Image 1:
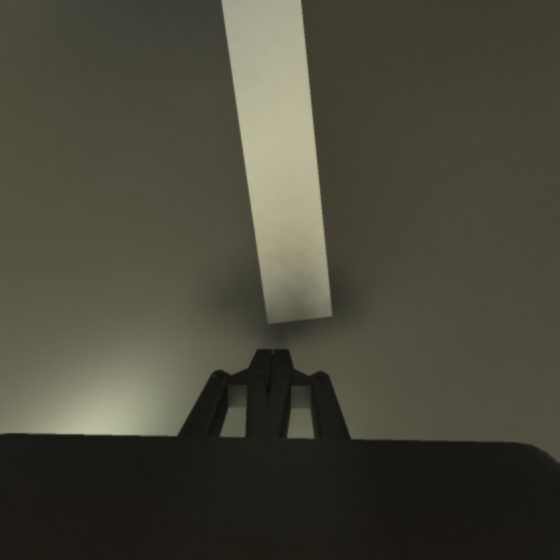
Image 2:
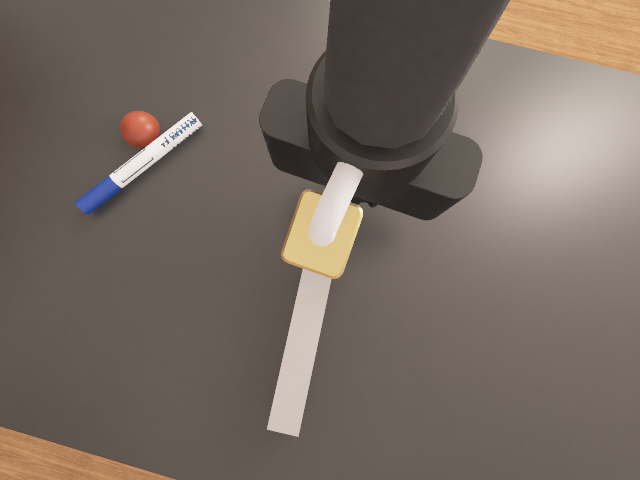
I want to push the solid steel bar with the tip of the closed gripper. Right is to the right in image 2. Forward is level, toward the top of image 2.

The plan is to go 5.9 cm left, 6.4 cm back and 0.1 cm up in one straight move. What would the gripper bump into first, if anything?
The solid steel bar
